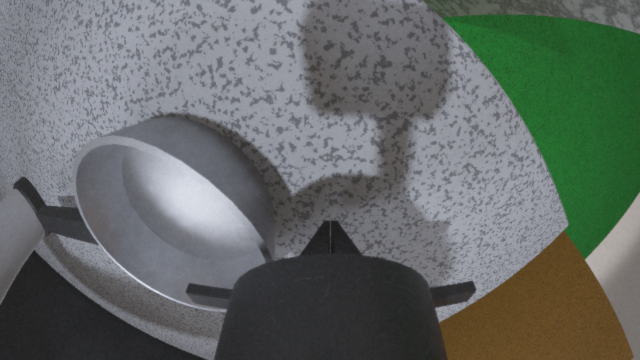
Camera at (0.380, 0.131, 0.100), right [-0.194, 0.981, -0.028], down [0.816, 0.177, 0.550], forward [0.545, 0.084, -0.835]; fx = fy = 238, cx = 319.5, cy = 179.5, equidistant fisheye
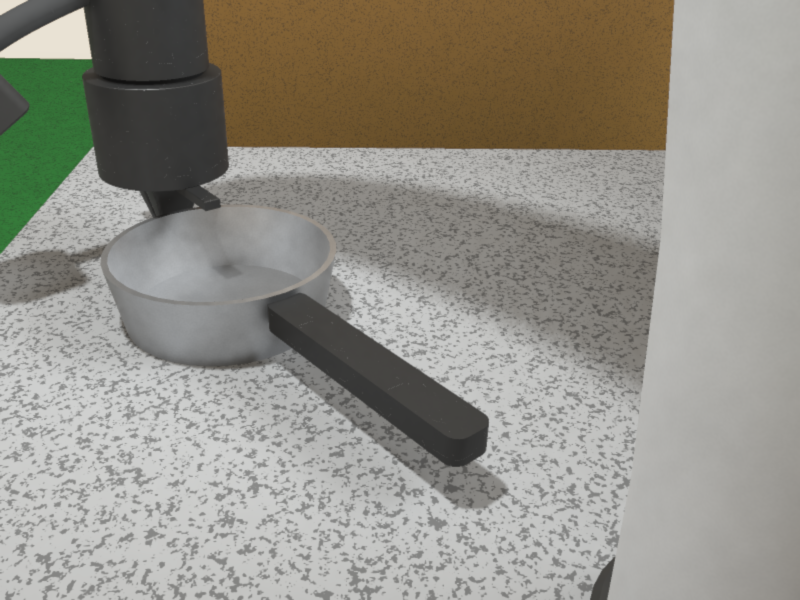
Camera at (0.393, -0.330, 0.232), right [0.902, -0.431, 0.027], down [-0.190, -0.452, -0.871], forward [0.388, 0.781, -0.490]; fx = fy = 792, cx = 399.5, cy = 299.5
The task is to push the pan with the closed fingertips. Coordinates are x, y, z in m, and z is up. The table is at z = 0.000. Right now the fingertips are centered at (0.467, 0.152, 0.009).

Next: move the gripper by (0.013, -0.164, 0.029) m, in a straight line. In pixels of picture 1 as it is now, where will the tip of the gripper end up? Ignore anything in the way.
(75, 213)

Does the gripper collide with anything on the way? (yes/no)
yes
